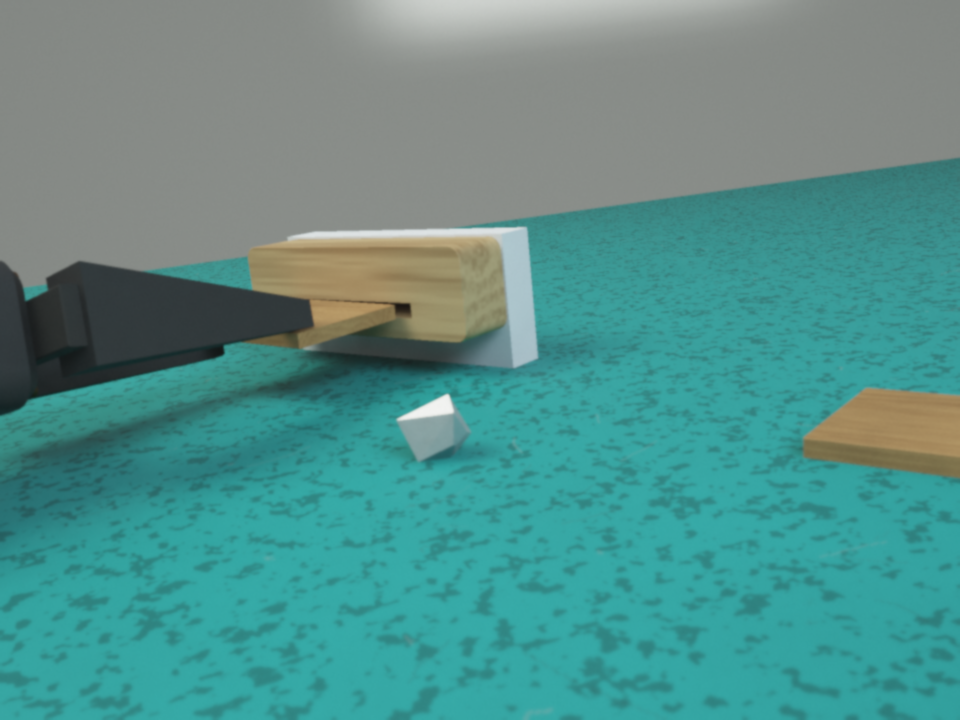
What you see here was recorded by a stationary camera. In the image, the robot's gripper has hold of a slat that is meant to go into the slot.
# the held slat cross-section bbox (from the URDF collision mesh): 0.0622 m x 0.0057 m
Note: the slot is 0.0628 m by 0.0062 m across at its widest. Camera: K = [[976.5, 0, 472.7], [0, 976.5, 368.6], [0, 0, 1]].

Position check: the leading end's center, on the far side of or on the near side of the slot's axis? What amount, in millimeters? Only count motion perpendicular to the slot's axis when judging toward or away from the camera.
6.2 mm to the far side
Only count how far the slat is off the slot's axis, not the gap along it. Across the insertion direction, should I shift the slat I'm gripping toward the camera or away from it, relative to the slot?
I should shift it toward the camera.
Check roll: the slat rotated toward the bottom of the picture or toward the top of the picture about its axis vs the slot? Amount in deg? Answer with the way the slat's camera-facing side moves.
1° down
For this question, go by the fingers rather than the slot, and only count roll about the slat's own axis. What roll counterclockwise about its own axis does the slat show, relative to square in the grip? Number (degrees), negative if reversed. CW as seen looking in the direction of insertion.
-16
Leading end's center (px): [338, 308]
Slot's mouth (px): [354, 308]
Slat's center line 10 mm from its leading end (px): [321, 312]
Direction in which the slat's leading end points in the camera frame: [0.59, -0.24, 0.77]
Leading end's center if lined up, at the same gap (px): [349, 309]
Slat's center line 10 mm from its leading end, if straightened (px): [320, 312]
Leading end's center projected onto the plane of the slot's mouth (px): [343, 306]
